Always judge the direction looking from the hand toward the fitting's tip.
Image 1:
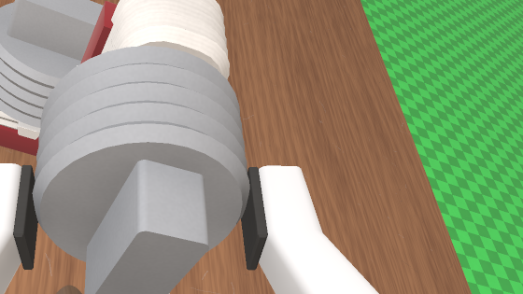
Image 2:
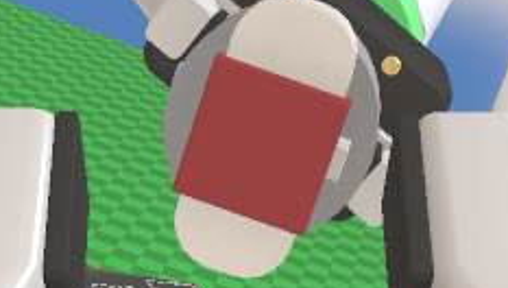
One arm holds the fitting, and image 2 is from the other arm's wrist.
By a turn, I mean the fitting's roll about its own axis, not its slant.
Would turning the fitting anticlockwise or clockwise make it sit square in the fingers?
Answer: anticlockwise
